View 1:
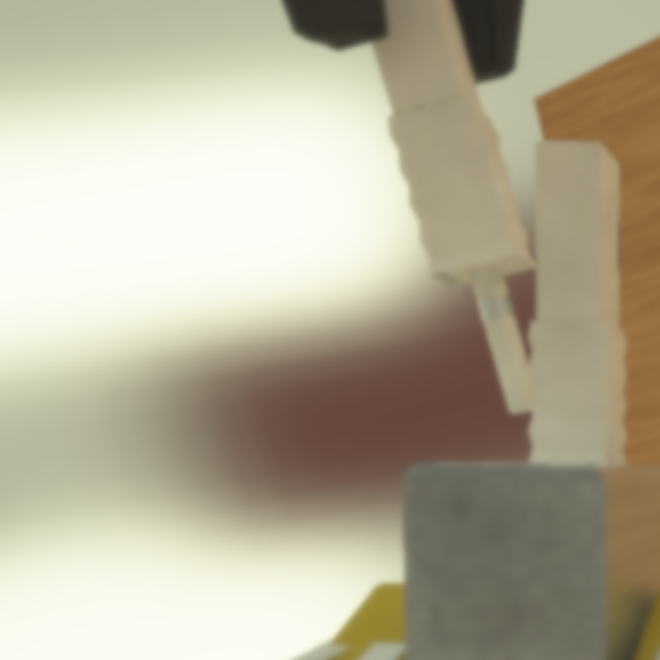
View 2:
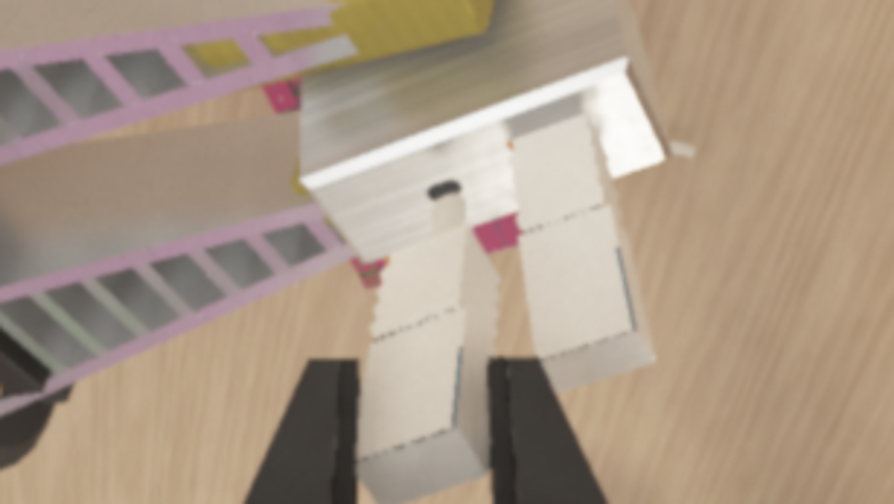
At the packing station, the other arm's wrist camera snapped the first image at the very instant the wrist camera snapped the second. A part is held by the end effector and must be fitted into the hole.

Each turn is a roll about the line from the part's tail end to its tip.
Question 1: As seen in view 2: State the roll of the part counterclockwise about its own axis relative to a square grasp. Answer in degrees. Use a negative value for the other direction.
28
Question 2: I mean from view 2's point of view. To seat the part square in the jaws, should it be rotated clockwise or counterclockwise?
clockwise
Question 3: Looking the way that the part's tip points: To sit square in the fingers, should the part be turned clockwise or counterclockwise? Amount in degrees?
clockwise, 28°
